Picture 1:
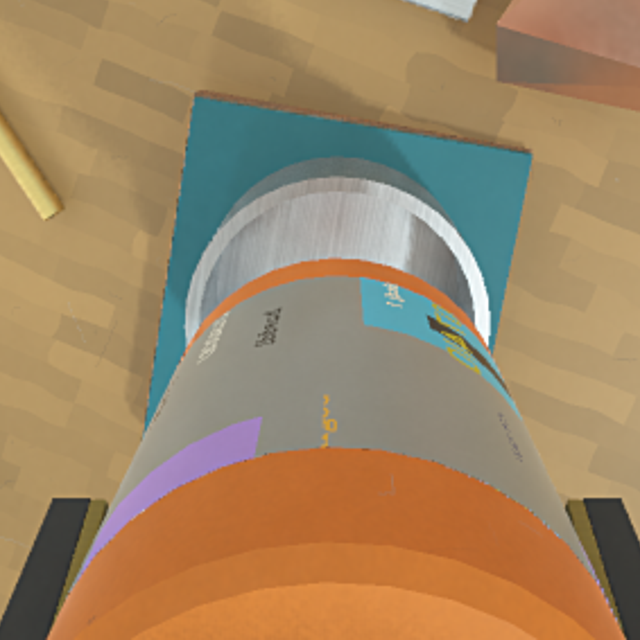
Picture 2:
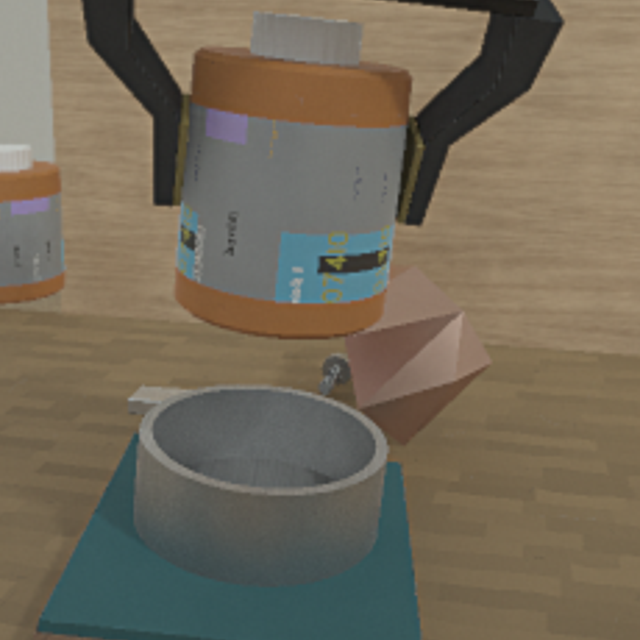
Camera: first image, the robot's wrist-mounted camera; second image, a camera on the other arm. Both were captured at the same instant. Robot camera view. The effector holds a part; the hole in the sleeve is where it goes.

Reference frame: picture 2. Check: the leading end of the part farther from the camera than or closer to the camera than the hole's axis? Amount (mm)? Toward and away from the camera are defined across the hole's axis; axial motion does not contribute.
1 mm farther
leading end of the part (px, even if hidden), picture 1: [337, 414]
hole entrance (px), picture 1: [337, 326]
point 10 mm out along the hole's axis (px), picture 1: [337, 343]
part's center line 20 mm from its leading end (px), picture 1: [337, 480]
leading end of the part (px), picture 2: [279, 305]
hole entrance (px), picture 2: [265, 433]
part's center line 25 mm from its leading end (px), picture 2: [287, 227]
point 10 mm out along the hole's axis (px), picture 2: [268, 404]
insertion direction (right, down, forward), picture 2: [-0.11, 0.98, 0.18]
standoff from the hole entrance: 43 mm
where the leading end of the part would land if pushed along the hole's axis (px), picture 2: [265, 432]
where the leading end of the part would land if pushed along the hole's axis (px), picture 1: [337, 323]
